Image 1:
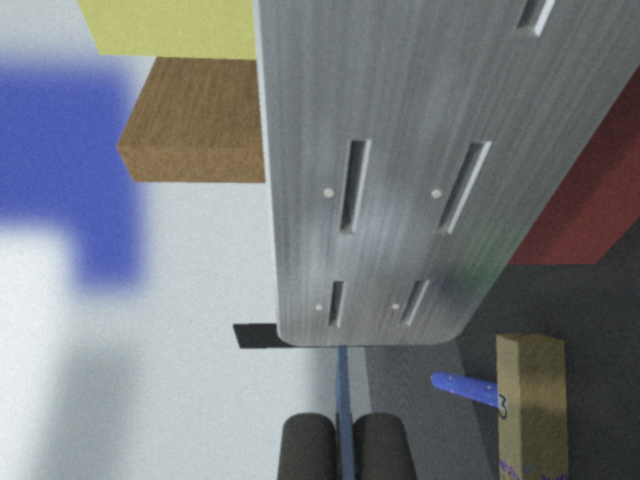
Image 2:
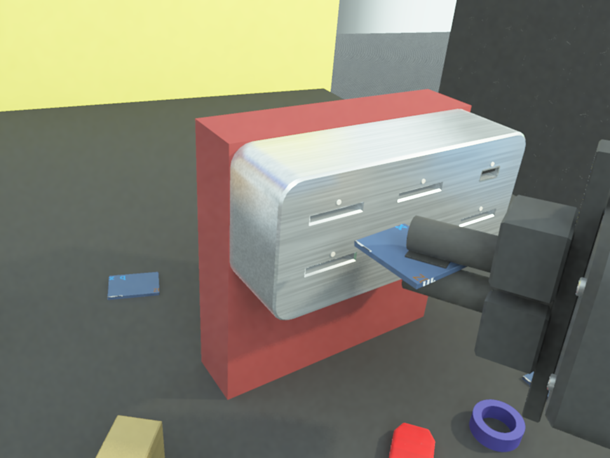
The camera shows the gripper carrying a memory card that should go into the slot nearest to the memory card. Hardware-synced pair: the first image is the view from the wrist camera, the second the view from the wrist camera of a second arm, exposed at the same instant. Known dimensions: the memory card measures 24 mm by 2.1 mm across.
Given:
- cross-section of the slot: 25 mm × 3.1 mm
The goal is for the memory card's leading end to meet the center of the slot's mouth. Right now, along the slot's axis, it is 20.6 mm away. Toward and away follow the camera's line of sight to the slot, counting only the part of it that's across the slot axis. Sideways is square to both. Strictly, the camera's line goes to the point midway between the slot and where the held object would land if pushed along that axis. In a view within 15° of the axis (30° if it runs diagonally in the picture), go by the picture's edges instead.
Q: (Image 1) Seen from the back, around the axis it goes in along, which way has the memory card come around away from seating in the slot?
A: Counterclockwise

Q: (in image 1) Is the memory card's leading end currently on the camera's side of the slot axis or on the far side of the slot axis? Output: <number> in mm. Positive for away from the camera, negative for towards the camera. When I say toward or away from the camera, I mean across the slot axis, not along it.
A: -4.1

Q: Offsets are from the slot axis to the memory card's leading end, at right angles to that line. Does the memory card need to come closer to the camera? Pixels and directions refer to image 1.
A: No.

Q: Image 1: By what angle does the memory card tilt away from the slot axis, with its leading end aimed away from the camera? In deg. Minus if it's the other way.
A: 0
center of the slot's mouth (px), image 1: x=335, y=306
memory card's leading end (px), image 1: x=340, y=365
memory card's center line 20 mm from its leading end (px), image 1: x=344, y=451
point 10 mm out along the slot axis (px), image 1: x=338, y=336
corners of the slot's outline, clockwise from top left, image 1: x=333, y=282, x=344, y=282, x=337, y=327, x=328, y=327
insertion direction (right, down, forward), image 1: [-0.04, -0.74, 0.68]
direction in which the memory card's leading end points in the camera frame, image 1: [0.00, -0.73, 0.68]
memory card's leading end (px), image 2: x=379, y=234
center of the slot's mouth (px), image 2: x=337, y=213
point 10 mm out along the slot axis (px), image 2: x=353, y=224
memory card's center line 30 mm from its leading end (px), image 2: x=439, y=272
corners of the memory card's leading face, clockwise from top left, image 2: x=354, y=240, x=403, y=223, x=403, y=227, x=353, y=245
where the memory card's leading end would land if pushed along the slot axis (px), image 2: x=345, y=210
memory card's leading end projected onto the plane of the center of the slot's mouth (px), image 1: x=335, y=299
